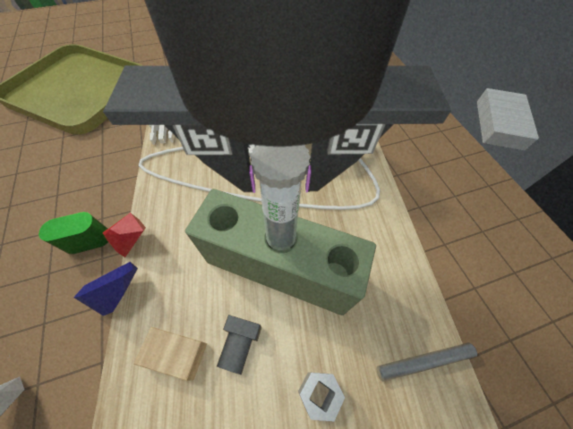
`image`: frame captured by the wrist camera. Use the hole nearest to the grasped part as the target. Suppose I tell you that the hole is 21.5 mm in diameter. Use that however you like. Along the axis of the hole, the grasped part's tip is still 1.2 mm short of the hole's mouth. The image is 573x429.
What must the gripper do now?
It's lined up and straight, so slide it straight in.
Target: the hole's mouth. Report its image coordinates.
[281, 237]
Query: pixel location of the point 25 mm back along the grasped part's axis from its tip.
[281, 220]
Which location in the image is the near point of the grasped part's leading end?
[281, 249]
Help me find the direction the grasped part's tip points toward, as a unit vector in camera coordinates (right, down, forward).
[-0.01, 0.50, 0.87]
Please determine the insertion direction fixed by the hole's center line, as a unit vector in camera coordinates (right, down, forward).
[-0.01, 0.50, 0.87]
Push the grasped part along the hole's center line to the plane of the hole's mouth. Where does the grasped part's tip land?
[281, 237]
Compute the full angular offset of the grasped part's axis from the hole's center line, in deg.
0°
